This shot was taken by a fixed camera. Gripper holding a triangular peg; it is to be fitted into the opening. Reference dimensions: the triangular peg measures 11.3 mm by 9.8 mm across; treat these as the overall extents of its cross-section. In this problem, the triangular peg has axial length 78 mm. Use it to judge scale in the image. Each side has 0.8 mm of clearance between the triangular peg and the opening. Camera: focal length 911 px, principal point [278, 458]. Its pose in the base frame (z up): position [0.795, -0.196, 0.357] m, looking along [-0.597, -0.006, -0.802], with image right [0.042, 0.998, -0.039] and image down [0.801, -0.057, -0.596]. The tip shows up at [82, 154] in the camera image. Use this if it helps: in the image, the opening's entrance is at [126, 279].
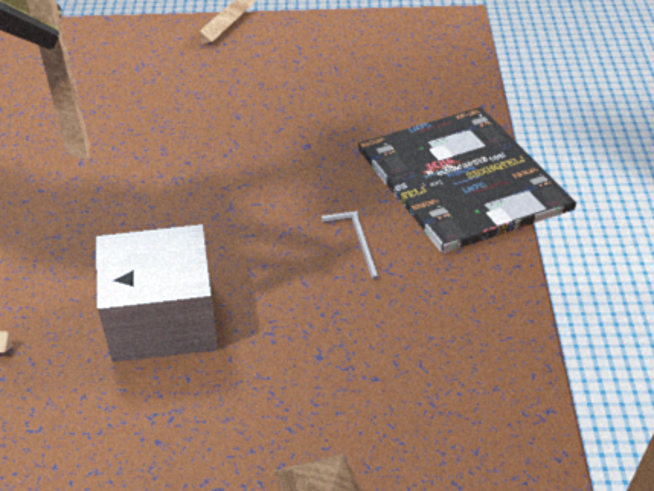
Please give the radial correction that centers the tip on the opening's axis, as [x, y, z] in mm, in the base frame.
[-6.2, 5.5, 0.0]
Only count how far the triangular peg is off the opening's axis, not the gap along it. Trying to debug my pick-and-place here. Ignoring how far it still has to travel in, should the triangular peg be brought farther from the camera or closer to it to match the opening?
Farther
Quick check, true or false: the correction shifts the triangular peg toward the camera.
False
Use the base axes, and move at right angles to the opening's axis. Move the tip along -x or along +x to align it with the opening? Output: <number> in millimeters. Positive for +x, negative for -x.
-6
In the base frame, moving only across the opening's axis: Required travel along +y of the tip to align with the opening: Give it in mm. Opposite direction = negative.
5
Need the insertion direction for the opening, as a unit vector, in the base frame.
[0.00, 0.00, -1.00]
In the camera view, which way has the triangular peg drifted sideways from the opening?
To the left
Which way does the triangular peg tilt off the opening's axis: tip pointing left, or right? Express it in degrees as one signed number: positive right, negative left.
0
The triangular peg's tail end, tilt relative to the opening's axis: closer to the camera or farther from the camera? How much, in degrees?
0 deg
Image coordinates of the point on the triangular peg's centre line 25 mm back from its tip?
[69, 102]
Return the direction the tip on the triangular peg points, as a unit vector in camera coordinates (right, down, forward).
[0.04, 0.60, 0.80]
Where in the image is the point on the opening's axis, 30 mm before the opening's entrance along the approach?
[115, 232]
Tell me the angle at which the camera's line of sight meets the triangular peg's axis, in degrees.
56
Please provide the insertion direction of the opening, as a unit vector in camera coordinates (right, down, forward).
[0.04, 0.60, 0.80]
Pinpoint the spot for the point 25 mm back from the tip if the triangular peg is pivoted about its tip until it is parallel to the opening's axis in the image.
[69, 102]
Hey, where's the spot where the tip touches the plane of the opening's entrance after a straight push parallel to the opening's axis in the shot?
[114, 288]
